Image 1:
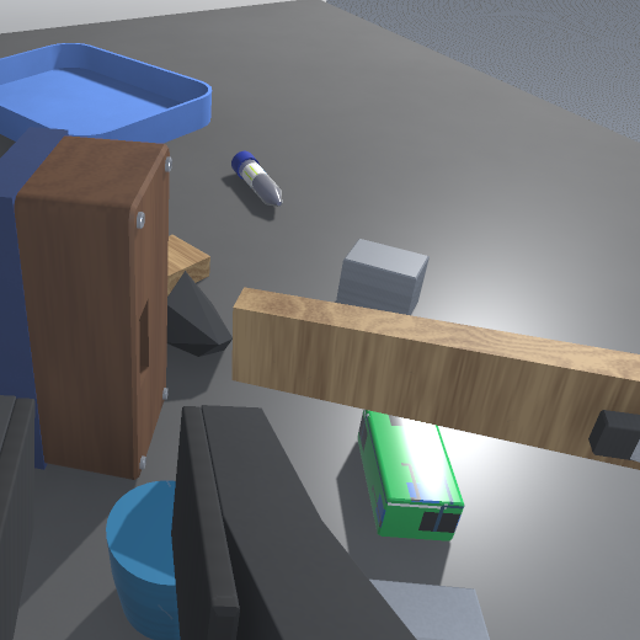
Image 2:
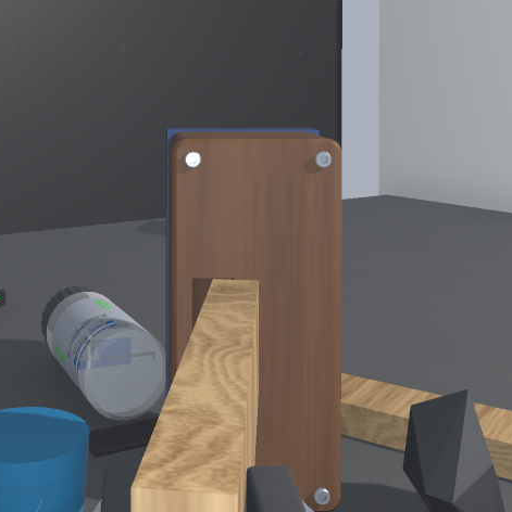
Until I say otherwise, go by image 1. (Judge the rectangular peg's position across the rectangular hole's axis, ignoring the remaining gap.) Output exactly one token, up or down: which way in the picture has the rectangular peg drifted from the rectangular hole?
up
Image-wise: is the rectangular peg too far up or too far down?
Too far up
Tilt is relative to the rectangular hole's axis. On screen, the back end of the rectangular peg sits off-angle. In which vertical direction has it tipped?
Down
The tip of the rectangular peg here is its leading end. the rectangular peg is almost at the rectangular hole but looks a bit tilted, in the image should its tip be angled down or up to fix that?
its tip should be angled down.
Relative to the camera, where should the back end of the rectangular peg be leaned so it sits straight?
Away from the camera
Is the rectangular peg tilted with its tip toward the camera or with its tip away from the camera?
It's tilted 8.8° with its tip away from the camera.
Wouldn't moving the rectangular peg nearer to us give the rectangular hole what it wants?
No
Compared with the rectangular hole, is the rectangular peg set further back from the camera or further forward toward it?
Further forward
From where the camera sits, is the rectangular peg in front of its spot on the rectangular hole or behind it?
in front
